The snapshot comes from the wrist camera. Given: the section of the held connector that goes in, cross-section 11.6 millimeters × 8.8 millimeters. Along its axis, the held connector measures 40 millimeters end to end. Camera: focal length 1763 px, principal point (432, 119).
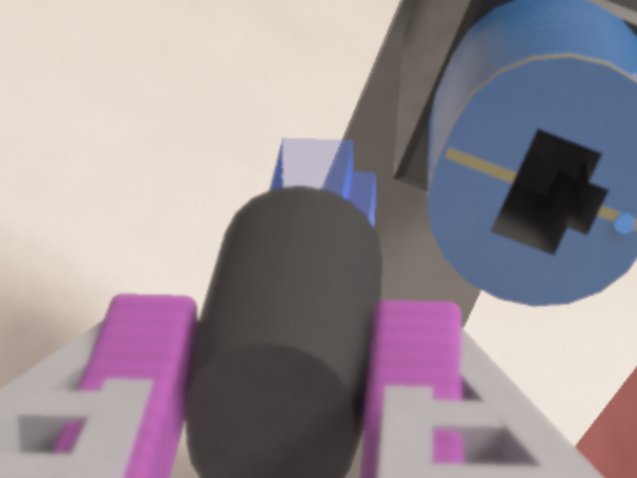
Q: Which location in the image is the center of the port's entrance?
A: (545, 192)

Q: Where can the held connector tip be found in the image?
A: (317, 193)

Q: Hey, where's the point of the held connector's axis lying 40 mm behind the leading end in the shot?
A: (270, 427)

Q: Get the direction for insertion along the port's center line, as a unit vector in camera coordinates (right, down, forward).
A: [0.01, -0.36, 0.93]

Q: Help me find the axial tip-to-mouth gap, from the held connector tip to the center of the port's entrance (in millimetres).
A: 5.6 mm

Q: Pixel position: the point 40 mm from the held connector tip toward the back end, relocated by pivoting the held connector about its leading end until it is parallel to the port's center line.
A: (281, 406)

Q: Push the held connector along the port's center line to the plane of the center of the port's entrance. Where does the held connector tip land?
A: (321, 170)

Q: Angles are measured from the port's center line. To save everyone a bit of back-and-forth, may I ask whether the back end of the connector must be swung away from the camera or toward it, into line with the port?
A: Toward

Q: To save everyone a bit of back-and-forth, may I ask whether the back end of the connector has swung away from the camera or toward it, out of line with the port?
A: Away

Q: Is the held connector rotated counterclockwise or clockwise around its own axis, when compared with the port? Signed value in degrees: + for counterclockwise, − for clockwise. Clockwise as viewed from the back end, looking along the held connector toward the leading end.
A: 21

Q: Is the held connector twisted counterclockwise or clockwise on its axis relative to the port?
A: counterclockwise

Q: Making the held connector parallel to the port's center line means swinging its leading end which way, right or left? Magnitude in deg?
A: left, 1 degree

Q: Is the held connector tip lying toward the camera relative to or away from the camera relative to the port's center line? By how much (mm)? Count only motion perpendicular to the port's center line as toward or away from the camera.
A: toward, 2.0 mm

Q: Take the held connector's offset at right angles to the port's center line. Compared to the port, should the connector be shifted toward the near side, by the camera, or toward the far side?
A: Toward the far side, 2.0 mm.
